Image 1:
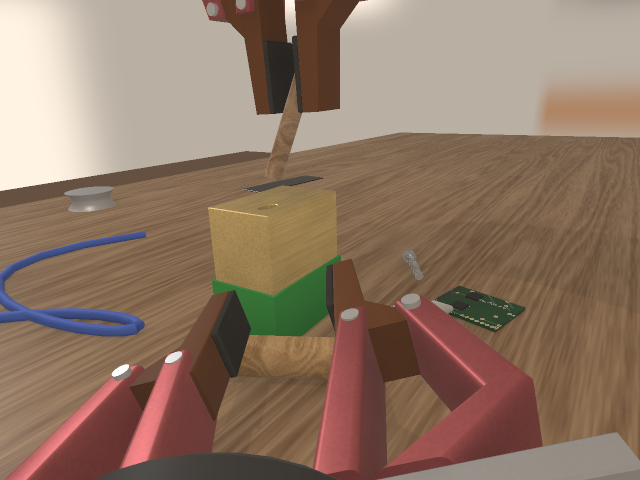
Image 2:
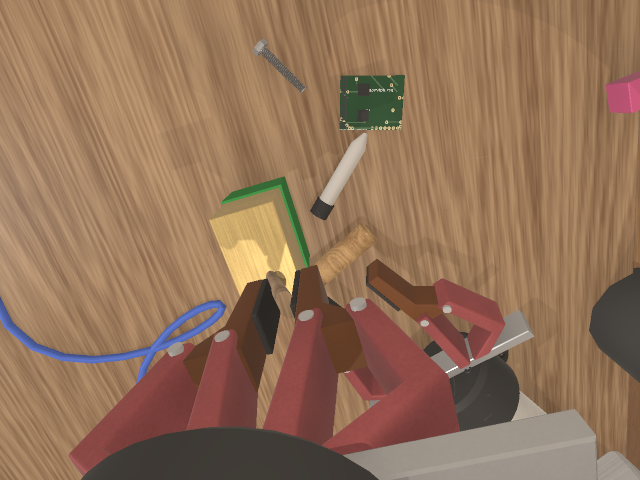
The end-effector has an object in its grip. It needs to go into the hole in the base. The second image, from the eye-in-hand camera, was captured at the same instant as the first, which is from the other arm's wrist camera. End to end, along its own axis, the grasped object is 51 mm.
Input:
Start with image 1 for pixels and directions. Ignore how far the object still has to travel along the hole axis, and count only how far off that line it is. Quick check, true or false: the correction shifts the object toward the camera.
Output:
True

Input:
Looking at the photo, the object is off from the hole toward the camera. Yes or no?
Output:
No

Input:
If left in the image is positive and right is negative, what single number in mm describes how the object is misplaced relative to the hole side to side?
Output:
-3 mm

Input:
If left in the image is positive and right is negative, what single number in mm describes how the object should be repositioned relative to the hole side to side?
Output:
+3 mm

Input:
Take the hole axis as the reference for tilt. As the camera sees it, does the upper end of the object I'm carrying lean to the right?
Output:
Yes
